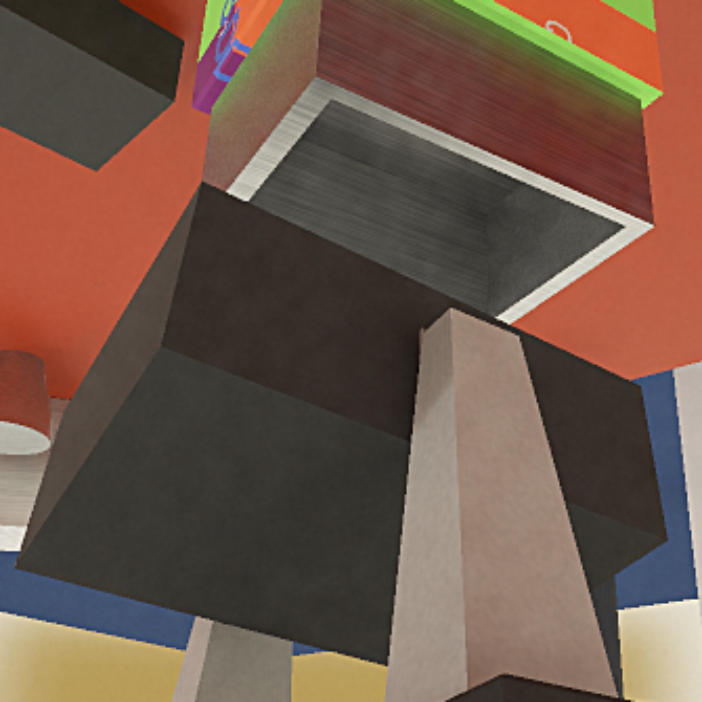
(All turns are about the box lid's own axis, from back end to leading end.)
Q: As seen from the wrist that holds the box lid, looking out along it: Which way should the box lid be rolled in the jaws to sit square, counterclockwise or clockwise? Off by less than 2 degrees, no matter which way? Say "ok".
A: ok
